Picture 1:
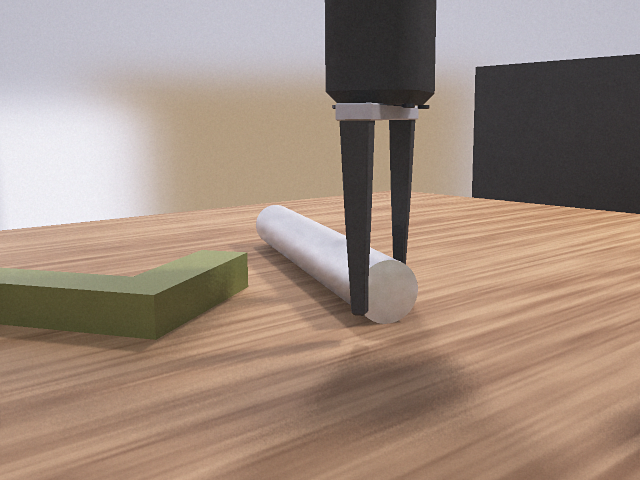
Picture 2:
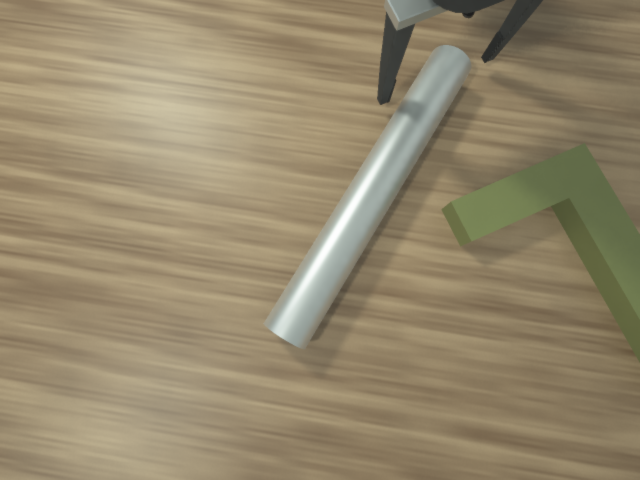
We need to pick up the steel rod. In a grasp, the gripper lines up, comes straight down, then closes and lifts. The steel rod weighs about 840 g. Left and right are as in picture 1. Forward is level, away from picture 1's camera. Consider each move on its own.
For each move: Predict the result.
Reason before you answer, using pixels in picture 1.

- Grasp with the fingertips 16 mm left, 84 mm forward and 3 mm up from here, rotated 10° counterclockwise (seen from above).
Open fingertips: (331, 260) and (344, 238)
Their height above the table: 13 mm
Way in: a finger hits the steel rod at (335, 234).
Answer: A finger hits the steel rod on the way in.

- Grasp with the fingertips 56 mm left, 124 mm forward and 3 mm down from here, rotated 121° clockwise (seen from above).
Open fingertips: (240, 239) and (306, 253)
Their height above the table: 8 mm
Way in: a finger hits the steel rod at (307, 221).
Answer: A finger hits the steel rod on the way in.
